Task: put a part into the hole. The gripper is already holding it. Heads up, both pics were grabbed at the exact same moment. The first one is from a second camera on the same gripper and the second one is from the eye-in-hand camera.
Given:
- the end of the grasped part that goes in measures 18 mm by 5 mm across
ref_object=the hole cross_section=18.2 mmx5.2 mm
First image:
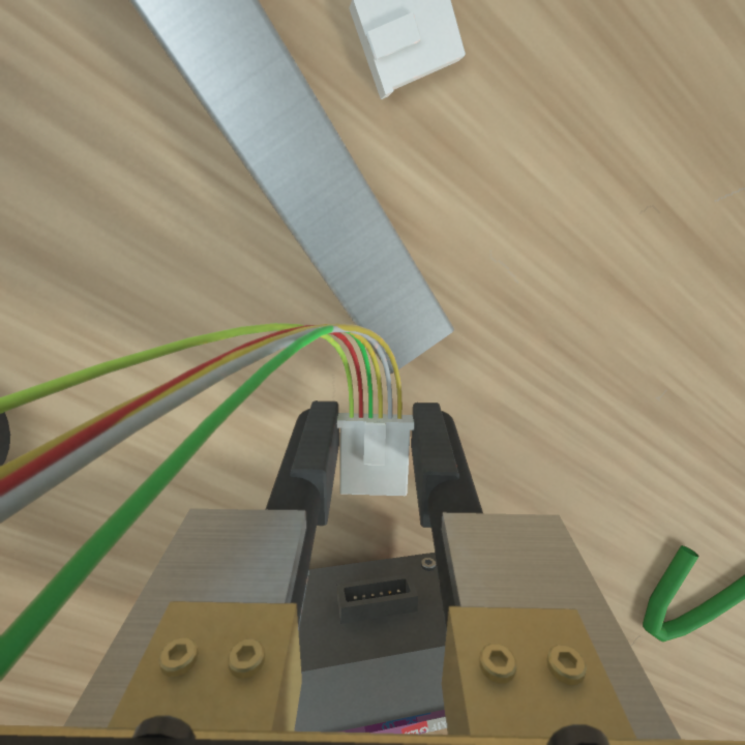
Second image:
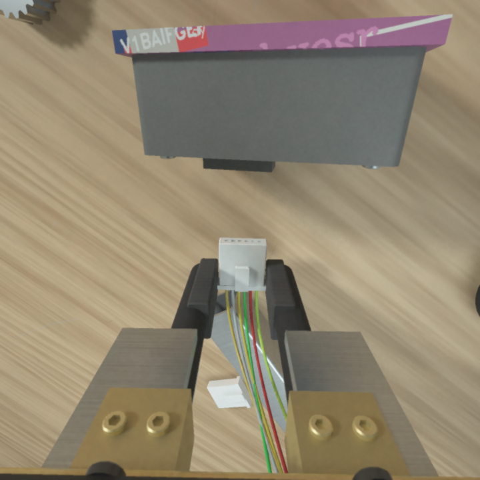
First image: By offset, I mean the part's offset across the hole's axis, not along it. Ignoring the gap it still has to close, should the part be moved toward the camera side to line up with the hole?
Yes

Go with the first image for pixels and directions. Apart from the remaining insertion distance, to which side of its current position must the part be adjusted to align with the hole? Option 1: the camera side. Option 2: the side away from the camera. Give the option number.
1

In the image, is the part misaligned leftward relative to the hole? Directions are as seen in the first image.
Yes

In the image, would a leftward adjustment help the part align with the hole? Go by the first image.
No

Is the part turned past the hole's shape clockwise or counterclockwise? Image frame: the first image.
clockwise

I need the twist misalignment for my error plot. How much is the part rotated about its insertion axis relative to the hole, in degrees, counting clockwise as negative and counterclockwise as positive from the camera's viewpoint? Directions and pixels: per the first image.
-12°

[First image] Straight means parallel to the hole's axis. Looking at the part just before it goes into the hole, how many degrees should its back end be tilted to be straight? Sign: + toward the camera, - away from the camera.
+3°

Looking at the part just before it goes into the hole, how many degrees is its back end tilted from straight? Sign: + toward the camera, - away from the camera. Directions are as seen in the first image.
-3°
